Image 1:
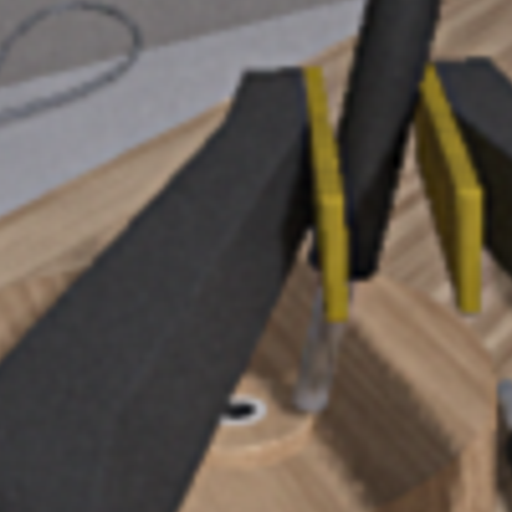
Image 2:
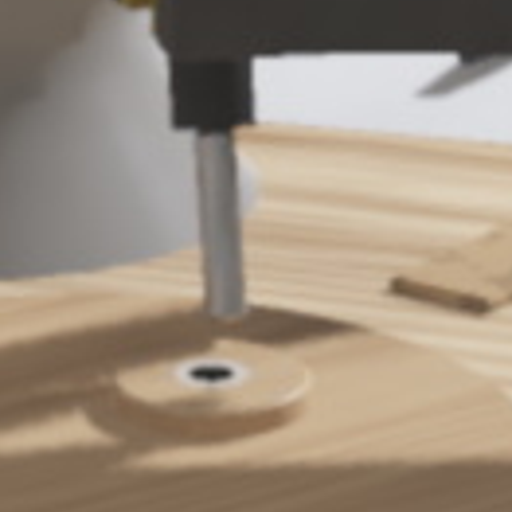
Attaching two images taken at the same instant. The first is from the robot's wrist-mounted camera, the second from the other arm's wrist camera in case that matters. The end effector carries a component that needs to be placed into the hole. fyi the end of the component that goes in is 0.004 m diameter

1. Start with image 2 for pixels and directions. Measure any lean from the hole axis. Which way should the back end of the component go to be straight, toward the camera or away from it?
Toward the camera, by 14°.
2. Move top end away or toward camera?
toward
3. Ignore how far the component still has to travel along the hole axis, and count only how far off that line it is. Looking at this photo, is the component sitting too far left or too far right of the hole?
It's sitting too far right.
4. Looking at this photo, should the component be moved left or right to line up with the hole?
It should be moved left.
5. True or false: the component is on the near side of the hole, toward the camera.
False
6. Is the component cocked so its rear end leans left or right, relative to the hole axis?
left
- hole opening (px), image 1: (237, 410)
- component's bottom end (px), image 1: (307, 407)
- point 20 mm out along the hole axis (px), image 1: (226, 253)
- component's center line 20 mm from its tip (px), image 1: (345, 249)
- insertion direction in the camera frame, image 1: [0.05, 0.94, 0.34]
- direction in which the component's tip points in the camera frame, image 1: [-0.21, 0.92, 0.33]
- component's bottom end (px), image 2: (226, 320)
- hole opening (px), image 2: (211, 374)
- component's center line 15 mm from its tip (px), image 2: (216, 160)
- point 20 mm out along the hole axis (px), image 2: (210, 164)
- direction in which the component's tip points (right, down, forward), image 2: [0.07, 0.99, 0.08]
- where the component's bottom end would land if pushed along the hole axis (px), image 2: (226, 339)
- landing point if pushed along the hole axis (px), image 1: (308, 421)
